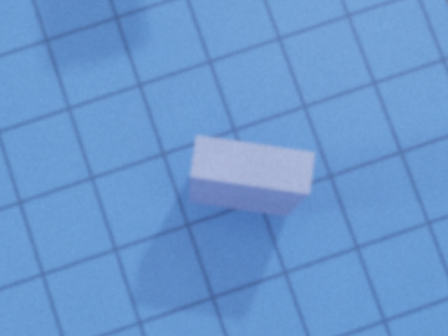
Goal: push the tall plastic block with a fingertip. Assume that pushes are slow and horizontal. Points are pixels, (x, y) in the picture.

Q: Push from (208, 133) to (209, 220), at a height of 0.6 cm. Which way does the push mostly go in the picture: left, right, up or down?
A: down

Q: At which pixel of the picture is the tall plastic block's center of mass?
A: (246, 179)

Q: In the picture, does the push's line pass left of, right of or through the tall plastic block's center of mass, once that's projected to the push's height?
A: Left of it

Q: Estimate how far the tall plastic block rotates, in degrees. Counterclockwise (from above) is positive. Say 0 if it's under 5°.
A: 61
